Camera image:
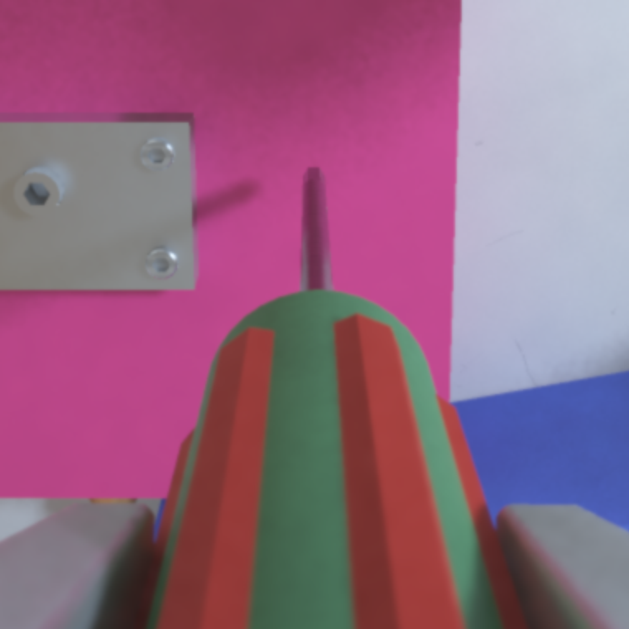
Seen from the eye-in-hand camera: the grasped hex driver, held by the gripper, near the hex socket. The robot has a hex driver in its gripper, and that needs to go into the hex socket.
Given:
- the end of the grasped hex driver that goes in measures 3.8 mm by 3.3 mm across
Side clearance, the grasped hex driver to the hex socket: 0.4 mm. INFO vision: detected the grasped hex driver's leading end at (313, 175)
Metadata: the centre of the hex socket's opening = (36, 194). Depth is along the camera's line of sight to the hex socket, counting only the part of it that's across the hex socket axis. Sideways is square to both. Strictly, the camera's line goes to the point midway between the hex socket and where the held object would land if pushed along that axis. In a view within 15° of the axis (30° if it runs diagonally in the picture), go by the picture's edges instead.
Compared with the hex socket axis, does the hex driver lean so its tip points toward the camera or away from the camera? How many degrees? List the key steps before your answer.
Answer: Tip at (313, 175)
50 mm back along its center line: (316, 274)
If it were straight, that would be at (311, 310)
The difference has a component of 34.5 px toward the camera
At about 7.92 px/mm, that's 34.5 / 7.92 = 4.4 mm
Its rear end leans asin(4.4 / 50) = 5° that way, so its tip points away from the camera
Answer: 5° away
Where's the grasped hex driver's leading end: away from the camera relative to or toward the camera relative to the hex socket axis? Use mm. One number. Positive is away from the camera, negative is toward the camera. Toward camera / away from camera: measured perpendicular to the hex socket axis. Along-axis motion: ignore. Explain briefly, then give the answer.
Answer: Tip at (313, 175), hex socket at (36, 194)
Gap along the axis ≈ 0.3 mm
Pushed straight in, it lands at (313, 175)
Its miss has a component of 127.7 px toward the camera
Scale that way ≈ 5.5 px/mm
Offset = 127.7 / 5.5 = 23.2 mm
Answer: -23.2
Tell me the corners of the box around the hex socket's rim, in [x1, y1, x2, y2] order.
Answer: [23, 183, 49, 205]
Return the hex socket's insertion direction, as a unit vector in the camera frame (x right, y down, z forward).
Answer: [0.00, -0.21, 0.98]
